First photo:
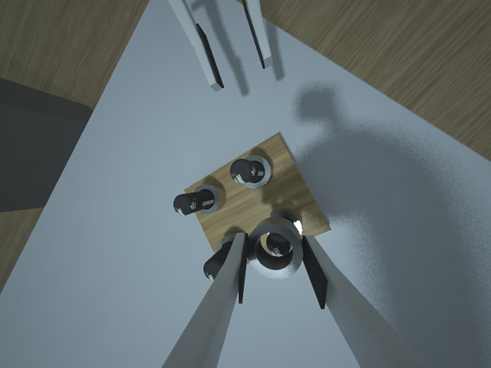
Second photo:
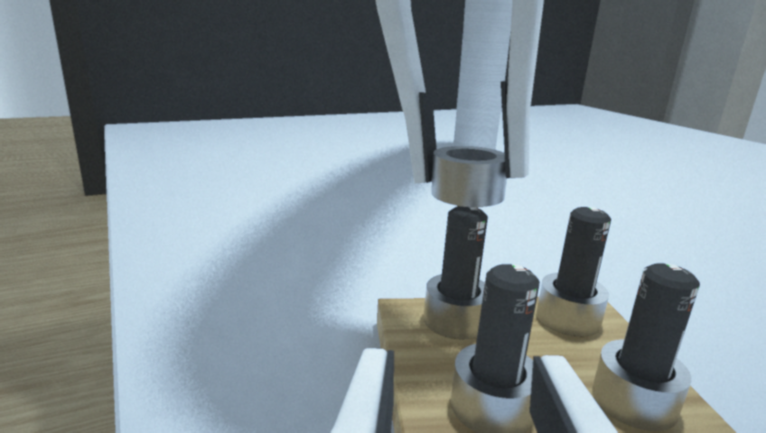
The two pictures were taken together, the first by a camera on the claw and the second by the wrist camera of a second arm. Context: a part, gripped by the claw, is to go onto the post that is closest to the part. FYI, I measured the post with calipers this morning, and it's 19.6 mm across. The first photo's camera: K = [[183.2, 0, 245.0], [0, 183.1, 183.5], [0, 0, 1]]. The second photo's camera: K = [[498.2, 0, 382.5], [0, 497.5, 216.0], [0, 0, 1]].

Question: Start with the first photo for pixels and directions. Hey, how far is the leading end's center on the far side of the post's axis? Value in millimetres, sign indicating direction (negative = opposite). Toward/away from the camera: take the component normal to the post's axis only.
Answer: -6.2
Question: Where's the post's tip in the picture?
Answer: [278, 244]
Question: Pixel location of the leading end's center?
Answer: [276, 240]
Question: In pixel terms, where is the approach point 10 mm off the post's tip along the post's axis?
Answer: [276, 249]
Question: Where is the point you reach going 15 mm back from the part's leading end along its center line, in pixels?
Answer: [274, 248]
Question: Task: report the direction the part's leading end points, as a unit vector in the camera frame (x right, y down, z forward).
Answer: [0.27, -0.05, 0.96]
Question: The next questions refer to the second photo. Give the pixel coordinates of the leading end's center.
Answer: [467, 195]
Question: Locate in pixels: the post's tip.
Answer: [468, 211]
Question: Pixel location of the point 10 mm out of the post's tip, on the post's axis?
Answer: [470, 191]
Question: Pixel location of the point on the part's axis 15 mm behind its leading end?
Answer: [470, 164]
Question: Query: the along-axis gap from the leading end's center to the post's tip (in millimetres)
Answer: 10.1 mm
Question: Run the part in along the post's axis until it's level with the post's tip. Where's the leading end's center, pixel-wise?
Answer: [465, 215]
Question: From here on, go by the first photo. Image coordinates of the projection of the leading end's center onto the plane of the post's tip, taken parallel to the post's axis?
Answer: [278, 235]
